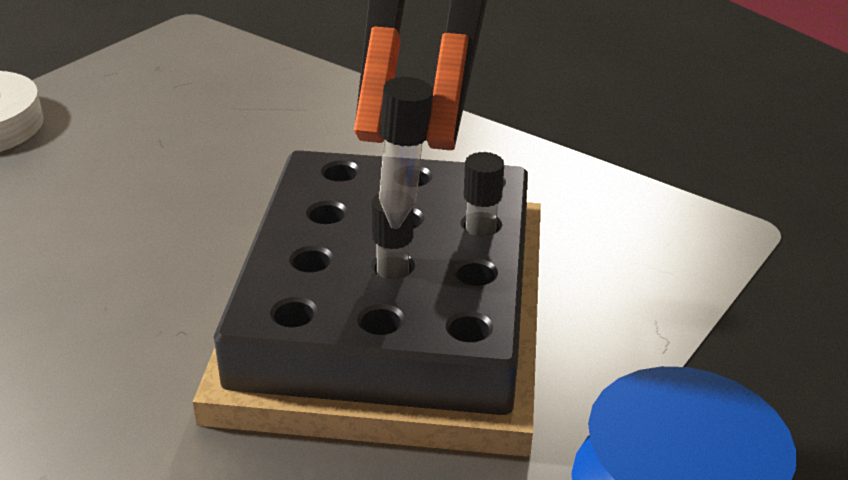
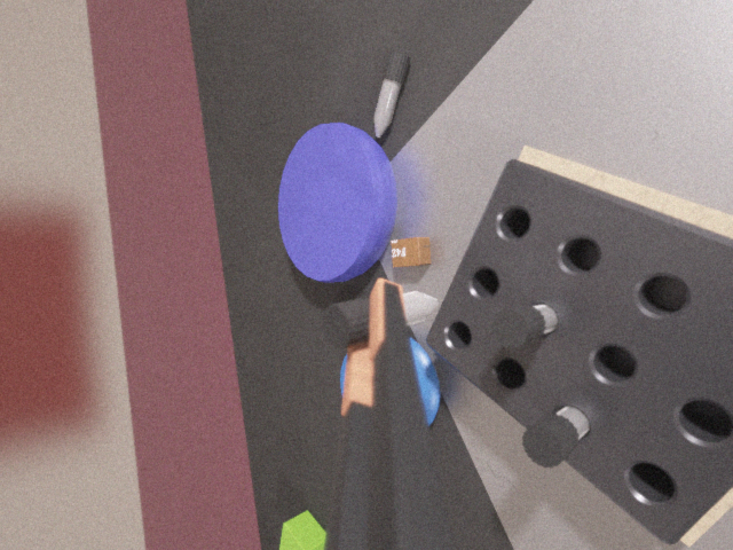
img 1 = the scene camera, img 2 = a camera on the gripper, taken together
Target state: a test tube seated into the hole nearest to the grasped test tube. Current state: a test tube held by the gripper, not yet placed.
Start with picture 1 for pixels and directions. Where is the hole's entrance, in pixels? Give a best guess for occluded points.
[380, 319]
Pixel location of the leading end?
[395, 226]
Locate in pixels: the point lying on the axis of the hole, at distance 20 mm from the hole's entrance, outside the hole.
[380, 266]
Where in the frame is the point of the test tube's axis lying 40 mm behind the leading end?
[407, 101]
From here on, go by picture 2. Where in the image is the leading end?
[435, 302]
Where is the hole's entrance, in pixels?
[483, 283]
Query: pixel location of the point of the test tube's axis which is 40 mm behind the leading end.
[346, 324]
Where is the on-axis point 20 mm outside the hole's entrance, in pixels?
[455, 286]
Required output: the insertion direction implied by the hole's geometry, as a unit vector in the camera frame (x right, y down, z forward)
[0.73, -0.05, 0.69]
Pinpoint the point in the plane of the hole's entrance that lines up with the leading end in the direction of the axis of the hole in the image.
[483, 294]
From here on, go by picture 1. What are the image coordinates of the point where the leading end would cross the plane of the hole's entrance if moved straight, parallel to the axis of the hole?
[395, 315]
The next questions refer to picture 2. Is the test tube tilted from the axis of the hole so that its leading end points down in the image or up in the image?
up
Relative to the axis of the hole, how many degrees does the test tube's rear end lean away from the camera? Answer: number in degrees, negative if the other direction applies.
3
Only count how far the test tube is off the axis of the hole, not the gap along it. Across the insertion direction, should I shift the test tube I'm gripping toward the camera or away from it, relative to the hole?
I should shift it toward the camera.
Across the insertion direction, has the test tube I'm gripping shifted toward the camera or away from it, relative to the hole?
It has shifted away from the camera.
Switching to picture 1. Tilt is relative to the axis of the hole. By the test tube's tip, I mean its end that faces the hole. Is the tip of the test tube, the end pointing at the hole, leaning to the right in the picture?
No
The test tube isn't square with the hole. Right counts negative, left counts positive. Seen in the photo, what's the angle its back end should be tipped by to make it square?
5°
